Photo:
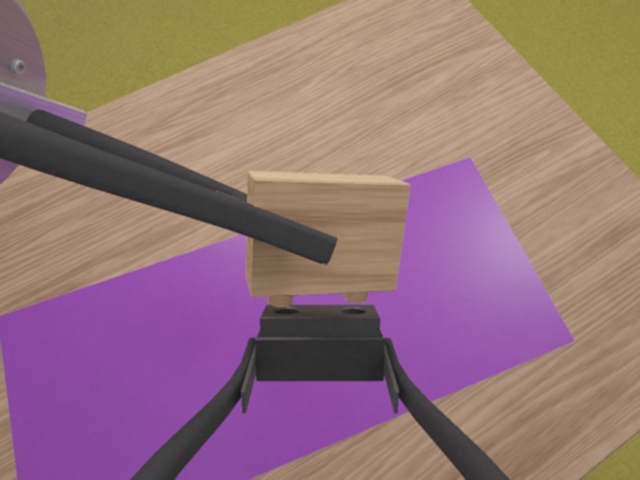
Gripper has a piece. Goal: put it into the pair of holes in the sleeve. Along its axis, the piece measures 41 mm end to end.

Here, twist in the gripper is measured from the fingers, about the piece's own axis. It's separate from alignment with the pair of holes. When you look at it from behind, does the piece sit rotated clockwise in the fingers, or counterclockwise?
counterclockwise

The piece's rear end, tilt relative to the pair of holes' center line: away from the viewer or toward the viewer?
toward

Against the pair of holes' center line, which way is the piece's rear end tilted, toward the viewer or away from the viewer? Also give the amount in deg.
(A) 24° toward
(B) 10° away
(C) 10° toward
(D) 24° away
C

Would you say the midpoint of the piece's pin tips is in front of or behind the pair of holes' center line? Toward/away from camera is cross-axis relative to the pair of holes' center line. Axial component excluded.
in front

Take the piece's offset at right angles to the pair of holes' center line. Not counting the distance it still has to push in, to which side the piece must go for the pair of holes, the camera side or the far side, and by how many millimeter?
To the far side, 20.6 mm.

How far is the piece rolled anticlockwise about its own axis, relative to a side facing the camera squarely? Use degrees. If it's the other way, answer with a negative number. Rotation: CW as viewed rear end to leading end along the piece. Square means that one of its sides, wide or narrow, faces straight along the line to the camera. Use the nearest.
17

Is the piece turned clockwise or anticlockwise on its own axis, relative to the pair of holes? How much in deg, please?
16° anticlockwise

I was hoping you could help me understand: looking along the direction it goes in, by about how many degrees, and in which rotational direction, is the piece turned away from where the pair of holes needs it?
16° counterclockwise

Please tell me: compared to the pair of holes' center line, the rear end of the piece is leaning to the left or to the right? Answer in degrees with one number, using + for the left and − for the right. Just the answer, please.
-4

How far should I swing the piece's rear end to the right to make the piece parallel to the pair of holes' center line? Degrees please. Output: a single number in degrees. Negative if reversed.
-4

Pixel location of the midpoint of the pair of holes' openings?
[319, 310]

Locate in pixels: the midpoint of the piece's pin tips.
[318, 300]

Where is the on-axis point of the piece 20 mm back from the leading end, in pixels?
[323, 243]

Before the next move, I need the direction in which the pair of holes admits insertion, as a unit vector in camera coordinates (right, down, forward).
[0.00, 0.99, 0.12]

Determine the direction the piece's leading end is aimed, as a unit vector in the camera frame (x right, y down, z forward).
[-0.07, 0.96, 0.29]

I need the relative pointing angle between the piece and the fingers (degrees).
73

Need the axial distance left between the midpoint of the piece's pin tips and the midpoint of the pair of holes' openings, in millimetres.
9.3

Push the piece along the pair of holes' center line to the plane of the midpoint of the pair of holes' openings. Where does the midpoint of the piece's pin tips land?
[318, 328]
